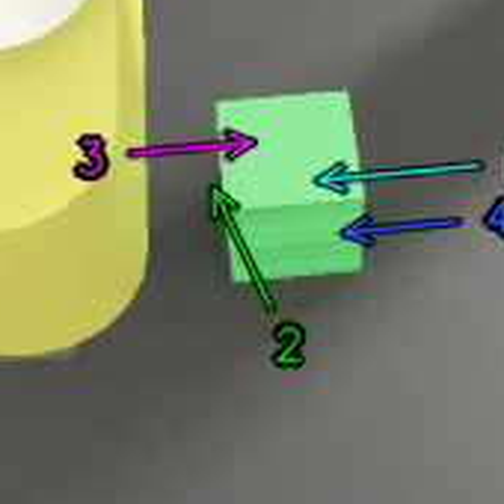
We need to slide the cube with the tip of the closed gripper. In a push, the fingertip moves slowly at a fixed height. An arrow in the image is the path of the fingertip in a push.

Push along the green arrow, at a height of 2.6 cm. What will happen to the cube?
It slides, and turns clockwise by about 45° (seen from above).
